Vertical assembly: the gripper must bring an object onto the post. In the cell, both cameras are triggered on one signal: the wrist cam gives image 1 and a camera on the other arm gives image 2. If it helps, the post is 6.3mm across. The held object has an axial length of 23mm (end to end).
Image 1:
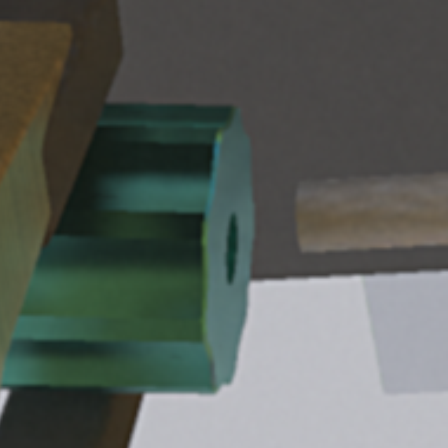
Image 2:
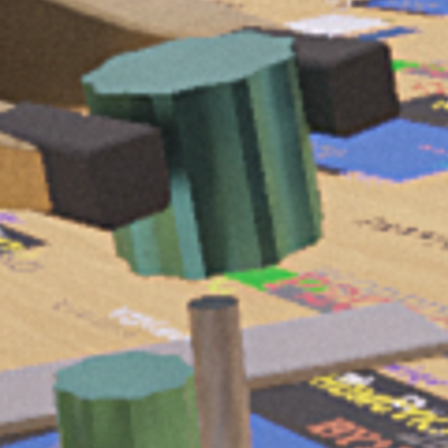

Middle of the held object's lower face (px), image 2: (221, 242)
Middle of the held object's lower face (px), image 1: (231, 248)
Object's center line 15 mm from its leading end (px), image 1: (65, 245)

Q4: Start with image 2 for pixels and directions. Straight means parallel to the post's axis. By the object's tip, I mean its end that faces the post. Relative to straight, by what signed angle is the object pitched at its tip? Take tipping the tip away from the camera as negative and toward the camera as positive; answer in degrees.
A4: -3°

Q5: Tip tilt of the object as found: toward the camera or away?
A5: As found, the tip is tilted 3° away from the camera.
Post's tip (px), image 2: (212, 302)
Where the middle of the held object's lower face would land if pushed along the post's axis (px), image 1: (305, 244)

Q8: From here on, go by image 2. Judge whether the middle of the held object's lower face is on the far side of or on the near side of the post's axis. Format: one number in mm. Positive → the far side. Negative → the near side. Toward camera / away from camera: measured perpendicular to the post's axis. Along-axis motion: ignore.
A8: 2.2

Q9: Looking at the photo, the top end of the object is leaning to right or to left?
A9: left

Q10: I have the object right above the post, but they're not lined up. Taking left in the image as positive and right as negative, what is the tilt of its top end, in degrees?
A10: 5°
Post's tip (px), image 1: (302, 216)
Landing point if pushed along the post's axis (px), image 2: (226, 295)
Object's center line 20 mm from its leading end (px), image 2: (193, 87)
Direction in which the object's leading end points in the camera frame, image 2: [0.20, 0.96, 0.21]

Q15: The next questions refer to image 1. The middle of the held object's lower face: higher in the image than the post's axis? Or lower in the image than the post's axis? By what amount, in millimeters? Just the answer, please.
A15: Lower, 2.6 mm

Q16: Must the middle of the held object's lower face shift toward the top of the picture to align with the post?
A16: Yes
